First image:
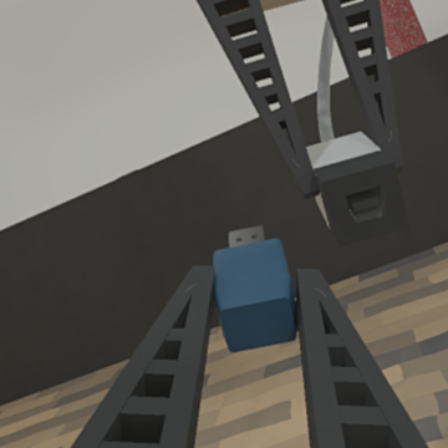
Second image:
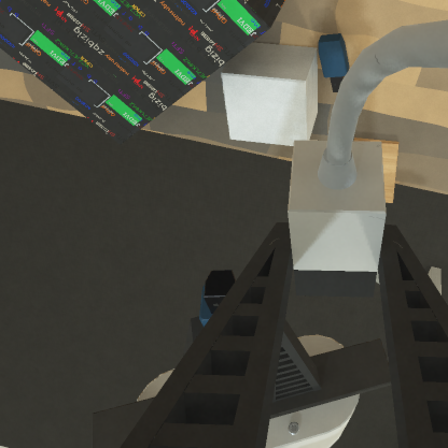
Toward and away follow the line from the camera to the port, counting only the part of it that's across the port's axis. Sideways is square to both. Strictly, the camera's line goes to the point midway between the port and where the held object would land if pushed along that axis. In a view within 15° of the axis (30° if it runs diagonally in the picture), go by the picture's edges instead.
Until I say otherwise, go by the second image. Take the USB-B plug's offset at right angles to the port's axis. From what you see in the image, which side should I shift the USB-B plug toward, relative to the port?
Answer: The right

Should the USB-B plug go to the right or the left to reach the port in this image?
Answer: The right
